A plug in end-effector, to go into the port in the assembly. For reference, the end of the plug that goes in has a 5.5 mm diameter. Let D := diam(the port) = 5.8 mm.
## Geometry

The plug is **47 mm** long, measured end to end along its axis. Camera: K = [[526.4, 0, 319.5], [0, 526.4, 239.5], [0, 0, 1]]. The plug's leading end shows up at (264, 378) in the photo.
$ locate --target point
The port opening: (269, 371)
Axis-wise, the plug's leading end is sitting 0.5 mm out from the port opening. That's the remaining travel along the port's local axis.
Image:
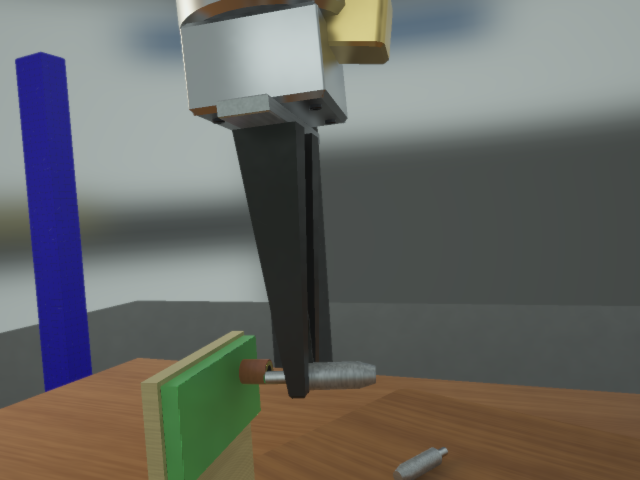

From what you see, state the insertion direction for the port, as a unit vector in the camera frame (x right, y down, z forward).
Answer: [-0.97, 0.05, 0.25]
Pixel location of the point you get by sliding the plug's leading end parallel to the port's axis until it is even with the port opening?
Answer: (263, 377)
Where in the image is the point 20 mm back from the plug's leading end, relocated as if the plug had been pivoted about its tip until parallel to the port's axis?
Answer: (309, 378)
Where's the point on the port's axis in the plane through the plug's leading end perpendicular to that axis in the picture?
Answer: (270, 371)
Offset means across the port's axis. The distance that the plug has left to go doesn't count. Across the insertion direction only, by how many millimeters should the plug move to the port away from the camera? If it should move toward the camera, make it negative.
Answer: +7.1 mm
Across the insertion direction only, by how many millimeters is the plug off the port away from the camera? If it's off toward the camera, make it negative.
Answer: -7.1 mm
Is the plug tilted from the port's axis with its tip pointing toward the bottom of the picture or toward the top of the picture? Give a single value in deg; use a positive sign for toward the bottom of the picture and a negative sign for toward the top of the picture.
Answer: 2
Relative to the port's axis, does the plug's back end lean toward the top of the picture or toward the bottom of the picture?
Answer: up
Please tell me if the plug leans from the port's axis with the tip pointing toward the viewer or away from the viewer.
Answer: toward
